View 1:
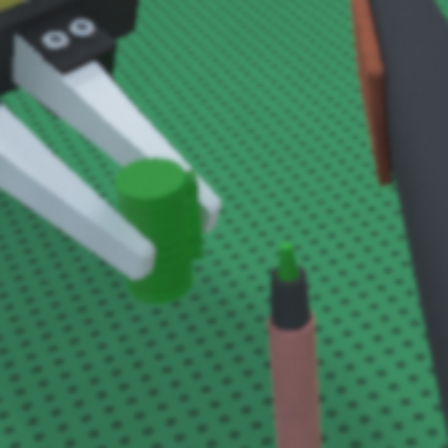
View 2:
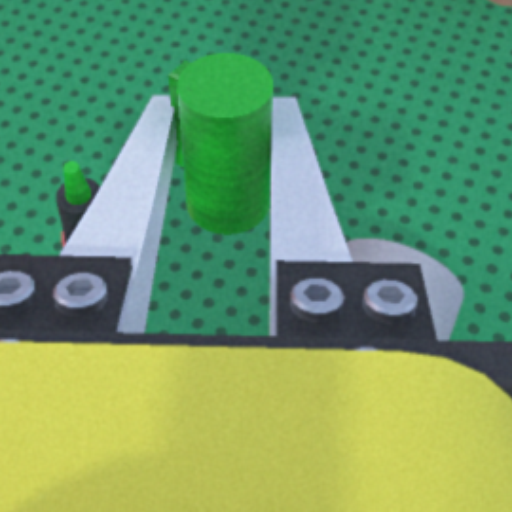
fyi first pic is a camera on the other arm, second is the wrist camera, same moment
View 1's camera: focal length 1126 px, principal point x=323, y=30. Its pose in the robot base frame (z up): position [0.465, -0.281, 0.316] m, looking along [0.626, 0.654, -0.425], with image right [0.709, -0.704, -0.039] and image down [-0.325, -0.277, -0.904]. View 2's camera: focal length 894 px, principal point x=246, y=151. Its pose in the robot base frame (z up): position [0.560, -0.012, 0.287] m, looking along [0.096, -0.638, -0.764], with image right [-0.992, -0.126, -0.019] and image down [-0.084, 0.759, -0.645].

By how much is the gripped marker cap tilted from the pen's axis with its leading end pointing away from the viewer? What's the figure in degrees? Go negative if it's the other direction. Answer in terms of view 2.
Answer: -3
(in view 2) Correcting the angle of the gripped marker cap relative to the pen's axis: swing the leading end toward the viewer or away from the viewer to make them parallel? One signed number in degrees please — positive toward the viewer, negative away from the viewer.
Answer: -3
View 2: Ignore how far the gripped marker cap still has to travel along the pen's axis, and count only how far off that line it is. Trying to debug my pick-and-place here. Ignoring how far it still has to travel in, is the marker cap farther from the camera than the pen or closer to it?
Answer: Closer
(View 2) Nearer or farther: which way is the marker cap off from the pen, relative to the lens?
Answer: Nearer
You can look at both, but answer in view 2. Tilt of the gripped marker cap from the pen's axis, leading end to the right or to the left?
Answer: left
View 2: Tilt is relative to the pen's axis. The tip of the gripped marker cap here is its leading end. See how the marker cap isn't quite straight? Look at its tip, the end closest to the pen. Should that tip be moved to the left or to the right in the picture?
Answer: Right
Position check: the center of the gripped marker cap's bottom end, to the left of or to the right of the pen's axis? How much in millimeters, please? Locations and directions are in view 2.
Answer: 27.2 mm right
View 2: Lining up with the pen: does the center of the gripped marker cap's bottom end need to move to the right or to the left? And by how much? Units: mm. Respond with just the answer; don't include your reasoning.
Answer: 27.2 mm left
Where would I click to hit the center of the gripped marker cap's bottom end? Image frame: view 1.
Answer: x=160, y=282
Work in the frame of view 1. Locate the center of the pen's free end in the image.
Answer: x=286, y=245
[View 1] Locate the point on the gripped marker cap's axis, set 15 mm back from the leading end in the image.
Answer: x=155, y=228
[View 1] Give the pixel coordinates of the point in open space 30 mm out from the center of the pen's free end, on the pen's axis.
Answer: x=279, y=136
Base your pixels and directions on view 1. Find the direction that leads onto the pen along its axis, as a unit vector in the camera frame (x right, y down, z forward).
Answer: [0.04, 0.90, 0.43]
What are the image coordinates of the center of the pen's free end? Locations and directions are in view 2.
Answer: x=71, y=167
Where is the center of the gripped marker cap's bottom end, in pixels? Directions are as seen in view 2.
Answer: x=228, y=202
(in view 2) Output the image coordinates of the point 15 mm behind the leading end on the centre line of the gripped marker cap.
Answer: x=226, y=144
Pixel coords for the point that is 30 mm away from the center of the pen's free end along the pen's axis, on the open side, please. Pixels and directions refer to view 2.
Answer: x=40, y=51
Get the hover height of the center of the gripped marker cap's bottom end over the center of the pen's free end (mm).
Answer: 3.3
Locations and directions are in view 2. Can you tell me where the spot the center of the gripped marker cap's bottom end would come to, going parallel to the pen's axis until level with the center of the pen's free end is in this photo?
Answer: x=228, y=213
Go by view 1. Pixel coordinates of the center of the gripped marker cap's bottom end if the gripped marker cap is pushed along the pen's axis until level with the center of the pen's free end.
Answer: x=162, y=294
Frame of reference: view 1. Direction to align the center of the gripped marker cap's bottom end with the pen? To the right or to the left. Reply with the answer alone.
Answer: right
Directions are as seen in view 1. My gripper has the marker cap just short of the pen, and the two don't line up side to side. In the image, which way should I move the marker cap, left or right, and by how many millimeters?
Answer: Right, 29.4 mm
